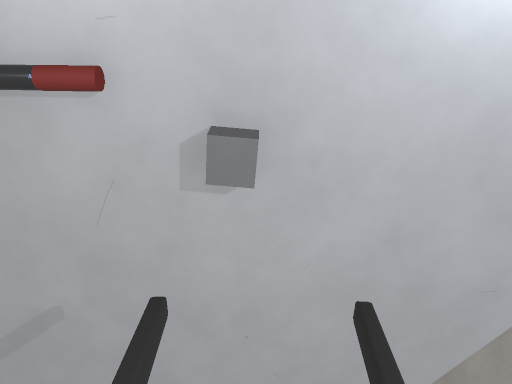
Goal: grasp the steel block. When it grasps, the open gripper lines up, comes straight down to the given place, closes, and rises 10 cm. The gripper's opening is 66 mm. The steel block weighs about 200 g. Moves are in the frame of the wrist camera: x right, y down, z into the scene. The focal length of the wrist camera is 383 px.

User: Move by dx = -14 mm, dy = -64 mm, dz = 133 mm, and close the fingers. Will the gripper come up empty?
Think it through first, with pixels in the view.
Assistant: Open fingertips: (191, 158) and (285, 160)
Their height above the table: 11 mm
Way in: clear.
The fingers overlap it by 9 mm from their tips.
Width at the pads: 34 mm
Once gripped, the pads press on it head-on.
Weight: about 200 g
Center of mass: (232, 157), 2 mm horizontally from the middle of where it's gripped
The pads can hold that.
Answer: No.
